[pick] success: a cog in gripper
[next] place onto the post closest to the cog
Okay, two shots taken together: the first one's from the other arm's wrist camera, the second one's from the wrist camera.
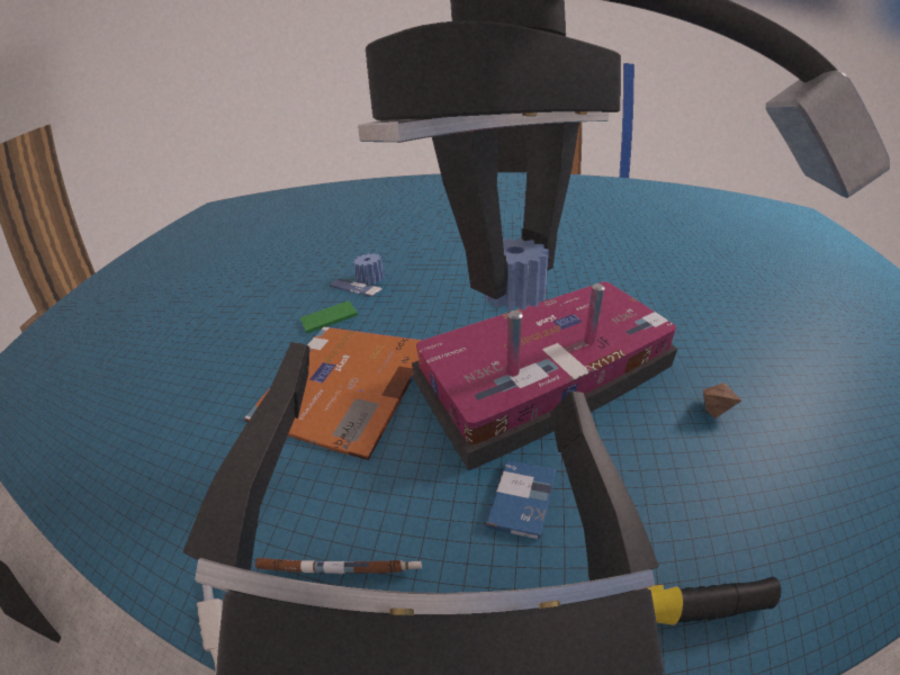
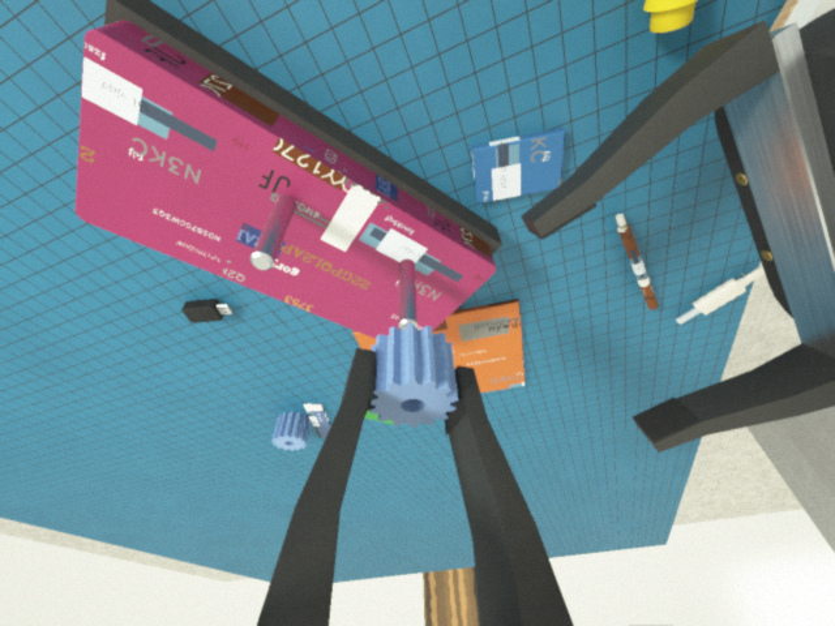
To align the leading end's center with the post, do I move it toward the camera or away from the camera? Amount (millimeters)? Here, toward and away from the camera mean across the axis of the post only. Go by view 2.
0 mm
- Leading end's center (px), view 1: (514, 293)
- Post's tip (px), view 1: (515, 313)
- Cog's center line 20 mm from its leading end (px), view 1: (515, 255)
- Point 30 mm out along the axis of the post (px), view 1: (516, 258)
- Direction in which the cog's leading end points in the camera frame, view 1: [0.07, 0.82, 0.57]
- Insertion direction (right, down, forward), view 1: [0.07, 0.82, 0.57]
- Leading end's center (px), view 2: (411, 351)
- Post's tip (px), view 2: (408, 327)
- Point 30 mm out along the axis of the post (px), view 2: (409, 394)
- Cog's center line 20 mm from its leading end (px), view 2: (412, 398)
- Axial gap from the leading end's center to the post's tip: 12 mm
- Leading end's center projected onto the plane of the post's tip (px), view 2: (411, 327)
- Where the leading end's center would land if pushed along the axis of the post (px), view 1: (514, 314)
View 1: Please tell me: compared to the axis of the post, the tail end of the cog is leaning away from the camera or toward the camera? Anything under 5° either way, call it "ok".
ok
